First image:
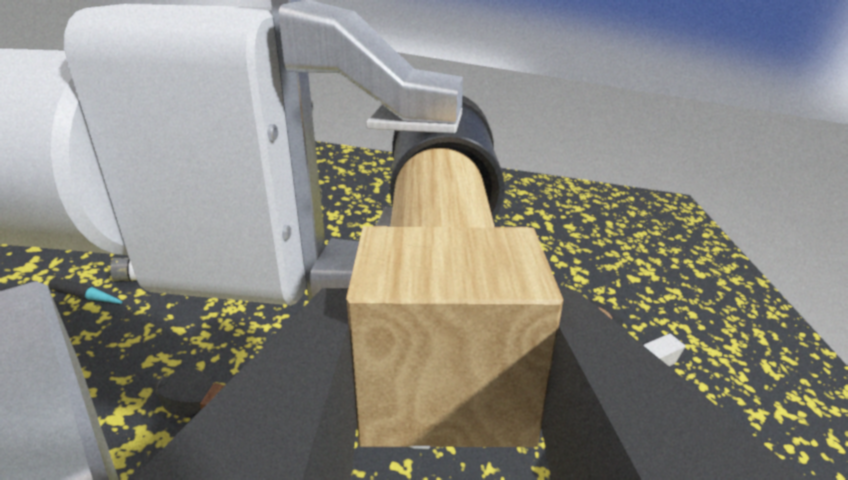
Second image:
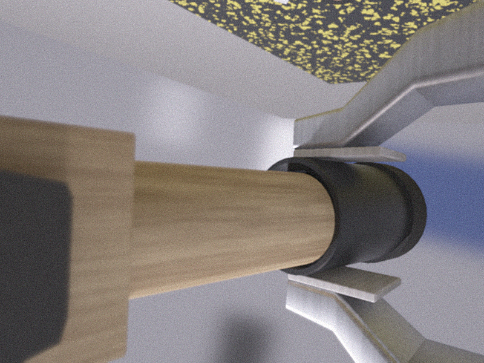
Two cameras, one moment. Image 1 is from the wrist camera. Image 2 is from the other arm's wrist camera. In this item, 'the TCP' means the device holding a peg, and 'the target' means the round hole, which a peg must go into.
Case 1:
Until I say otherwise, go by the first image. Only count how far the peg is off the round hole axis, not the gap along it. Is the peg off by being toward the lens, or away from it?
Toward the lens, 1 mm.
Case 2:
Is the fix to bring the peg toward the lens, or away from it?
Away from the lens, 1 mm.
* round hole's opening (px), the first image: (447, 192)
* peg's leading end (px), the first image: (439, 190)
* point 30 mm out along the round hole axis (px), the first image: (451, 238)
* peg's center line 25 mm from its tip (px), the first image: (441, 228)
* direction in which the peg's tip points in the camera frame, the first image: [0.00, -0.48, 0.88]
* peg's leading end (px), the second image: (295, 217)
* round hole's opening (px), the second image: (289, 215)
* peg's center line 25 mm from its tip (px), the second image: (229, 221)
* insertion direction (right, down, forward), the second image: [0.77, 0.03, 0.64]
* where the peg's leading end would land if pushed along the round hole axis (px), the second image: (296, 217)
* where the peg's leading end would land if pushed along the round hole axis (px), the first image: (439, 190)
